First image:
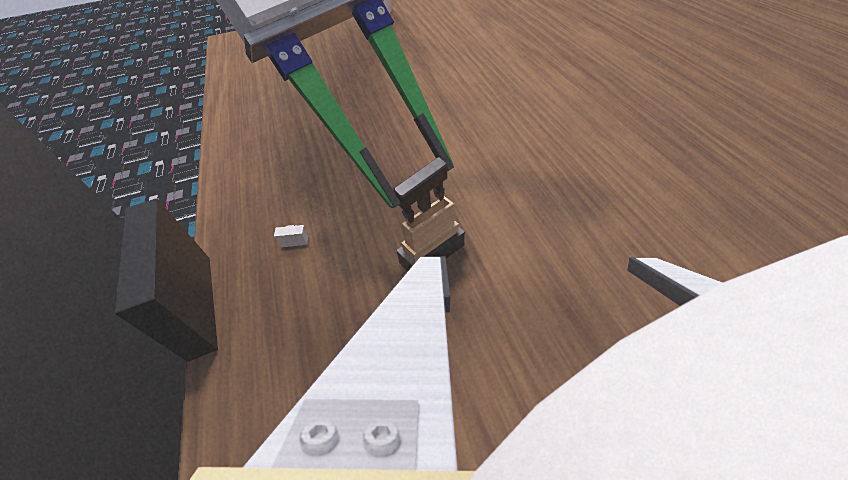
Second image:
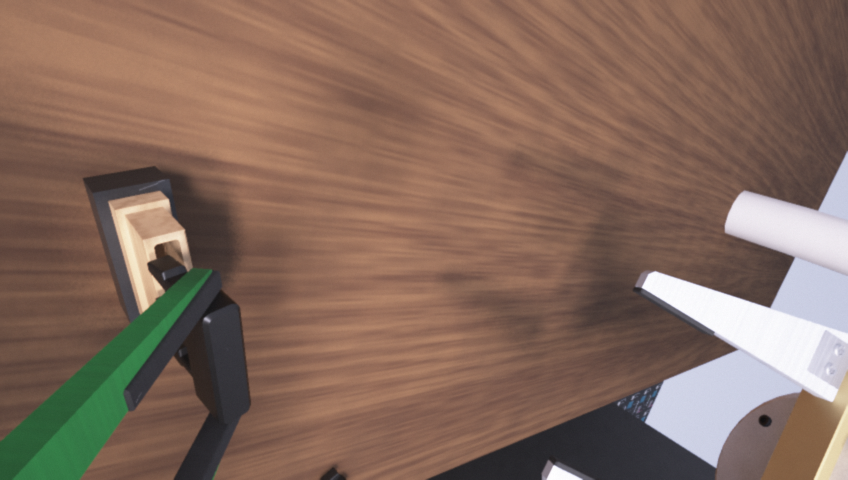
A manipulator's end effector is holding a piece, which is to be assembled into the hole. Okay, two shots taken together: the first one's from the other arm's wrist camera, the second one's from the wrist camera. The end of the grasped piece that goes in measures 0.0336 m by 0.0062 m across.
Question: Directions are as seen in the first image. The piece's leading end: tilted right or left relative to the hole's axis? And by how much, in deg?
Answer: 1° right

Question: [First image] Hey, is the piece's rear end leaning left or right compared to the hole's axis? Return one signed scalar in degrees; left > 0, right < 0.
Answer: 1

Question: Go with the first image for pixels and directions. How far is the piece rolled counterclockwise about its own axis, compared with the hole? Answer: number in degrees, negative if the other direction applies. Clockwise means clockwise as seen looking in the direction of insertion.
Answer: 0

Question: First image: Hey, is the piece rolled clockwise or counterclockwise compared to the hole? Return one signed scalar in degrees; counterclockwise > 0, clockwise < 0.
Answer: 0

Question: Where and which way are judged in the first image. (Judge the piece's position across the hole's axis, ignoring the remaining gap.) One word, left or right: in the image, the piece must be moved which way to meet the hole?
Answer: right

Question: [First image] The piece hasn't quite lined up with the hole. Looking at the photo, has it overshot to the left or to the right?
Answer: It has overshot to the left.

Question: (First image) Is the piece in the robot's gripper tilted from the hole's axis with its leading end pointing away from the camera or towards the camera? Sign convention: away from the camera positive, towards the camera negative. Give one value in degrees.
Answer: 9

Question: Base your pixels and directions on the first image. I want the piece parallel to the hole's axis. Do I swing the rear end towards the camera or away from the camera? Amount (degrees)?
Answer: 9° away

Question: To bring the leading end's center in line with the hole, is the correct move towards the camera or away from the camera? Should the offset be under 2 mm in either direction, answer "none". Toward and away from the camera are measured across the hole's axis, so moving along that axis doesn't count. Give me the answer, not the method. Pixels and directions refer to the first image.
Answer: Towards

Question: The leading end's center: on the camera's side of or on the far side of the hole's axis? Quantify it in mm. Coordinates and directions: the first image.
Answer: 2.7 mm to the far side
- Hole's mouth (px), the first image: (428, 213)
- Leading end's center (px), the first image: (424, 208)
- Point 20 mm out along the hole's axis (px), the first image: (426, 192)
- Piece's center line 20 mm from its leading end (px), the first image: (422, 190)
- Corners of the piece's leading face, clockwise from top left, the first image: (404, 218), (438, 193), (444, 198), (410, 223)
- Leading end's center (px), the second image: (167, 302)
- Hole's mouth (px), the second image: (178, 293)
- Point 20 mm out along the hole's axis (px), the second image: (201, 326)
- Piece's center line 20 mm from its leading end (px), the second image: (202, 338)
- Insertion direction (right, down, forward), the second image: [-0.65, -0.36, 0.67]
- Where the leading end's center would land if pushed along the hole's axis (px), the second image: (165, 298)
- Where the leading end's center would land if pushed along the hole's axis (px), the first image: (424, 210)
